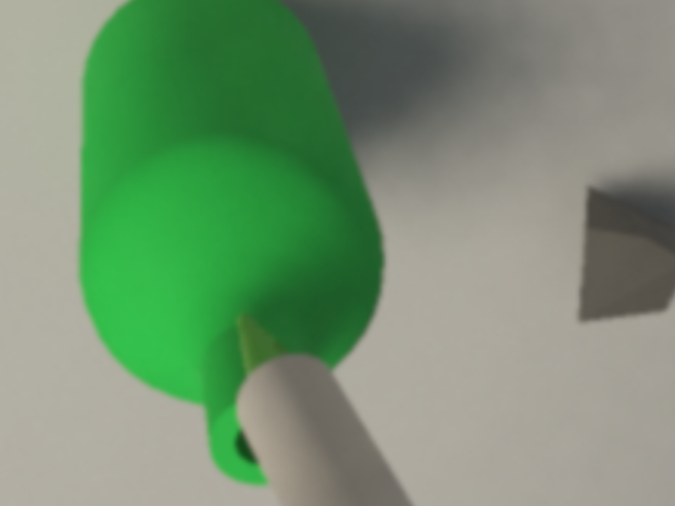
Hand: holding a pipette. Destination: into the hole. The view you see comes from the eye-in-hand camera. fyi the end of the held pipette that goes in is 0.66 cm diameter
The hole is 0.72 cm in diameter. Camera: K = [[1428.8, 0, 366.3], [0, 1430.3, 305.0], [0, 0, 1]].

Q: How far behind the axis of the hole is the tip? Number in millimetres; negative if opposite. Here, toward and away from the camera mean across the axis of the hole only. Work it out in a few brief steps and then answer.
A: Tip at (242, 318), hole at (264, 441)
Gap along the axis ≈ 9.5 mm
Pushed straight in, it lands at (235, 274)
Its miss has a component of 169.0 px toward the viewer
Scale that way ≈ 7.14 px/mm
Offset = 169.0 / 7.14 = 23.7 mm
Answer: -23.7
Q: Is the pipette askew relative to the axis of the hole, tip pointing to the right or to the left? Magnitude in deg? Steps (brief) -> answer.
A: Tip at (242, 318)
30 mm back along its center line: (329, 476)
If it were straight, that would be at (272, 490)
The difference has a component of 58.4 px to the right
At about 11.16 px/mm, that's 58.4 / 11.16 = 5.2 mm
Its tail end leans asin(5.2 / 30) = 10° that way, so its tip points to the left
Answer: Left, 10°
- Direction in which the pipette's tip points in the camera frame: [-0.33, -0.47, 0.82]
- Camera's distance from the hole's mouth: 17.5 cm
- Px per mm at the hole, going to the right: 8.3
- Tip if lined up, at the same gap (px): (272, 489)
